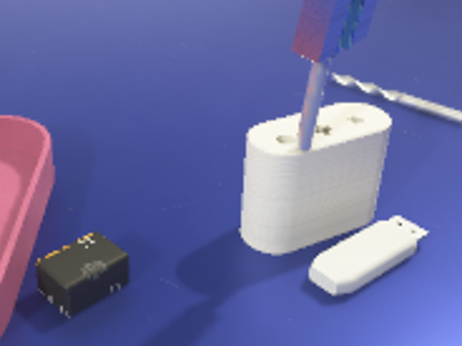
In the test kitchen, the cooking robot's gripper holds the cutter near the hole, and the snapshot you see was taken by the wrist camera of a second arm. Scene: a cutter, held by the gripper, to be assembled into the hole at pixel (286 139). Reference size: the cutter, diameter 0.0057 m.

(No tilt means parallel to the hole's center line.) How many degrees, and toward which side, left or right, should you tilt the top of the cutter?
5 degrees, left

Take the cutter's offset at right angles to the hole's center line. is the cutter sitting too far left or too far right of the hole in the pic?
too far right

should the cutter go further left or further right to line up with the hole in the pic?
further left

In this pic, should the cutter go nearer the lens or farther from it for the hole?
Farther

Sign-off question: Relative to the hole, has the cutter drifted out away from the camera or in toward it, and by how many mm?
In toward the camera, 5.4 mm
